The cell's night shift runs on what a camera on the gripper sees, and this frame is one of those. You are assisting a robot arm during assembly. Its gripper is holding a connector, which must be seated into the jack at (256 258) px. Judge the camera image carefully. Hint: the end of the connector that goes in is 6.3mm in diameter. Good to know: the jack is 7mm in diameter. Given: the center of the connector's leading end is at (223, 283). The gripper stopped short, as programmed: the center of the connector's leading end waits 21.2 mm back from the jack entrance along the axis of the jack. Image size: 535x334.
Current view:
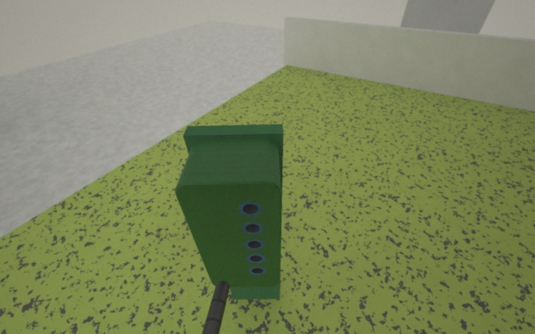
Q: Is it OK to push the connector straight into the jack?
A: No. Tilt the connector's tail end 5.9° right and 10.6° farther from the camera, pivoting on its tip. Shift the connector 15.3 mm right and 15.5 mm farther from the camera. Then slide it straight in.
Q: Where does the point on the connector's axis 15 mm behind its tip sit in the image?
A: (214, 318)
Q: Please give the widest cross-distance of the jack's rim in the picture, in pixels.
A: 12 px
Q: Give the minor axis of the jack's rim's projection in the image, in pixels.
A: 6 px
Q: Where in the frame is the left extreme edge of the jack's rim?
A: (249, 258)
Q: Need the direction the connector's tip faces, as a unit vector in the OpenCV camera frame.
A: [0.08, -0.50, 0.86]
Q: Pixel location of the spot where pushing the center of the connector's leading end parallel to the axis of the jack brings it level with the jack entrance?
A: (229, 242)
